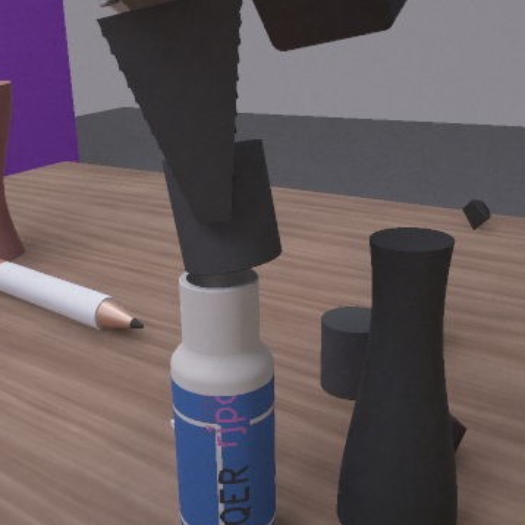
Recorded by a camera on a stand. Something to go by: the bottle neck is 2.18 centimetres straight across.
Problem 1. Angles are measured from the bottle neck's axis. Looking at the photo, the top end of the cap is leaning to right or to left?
left

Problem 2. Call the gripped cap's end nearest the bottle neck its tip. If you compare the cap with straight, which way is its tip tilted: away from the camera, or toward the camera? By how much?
Toward the camera, 6 degrees

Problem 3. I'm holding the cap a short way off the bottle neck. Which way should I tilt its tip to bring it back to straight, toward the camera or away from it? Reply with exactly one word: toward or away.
away

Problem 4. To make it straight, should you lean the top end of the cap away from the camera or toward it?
toward

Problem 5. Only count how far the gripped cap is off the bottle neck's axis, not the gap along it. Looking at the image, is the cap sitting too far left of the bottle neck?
No

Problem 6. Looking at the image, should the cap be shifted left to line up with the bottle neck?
Yes
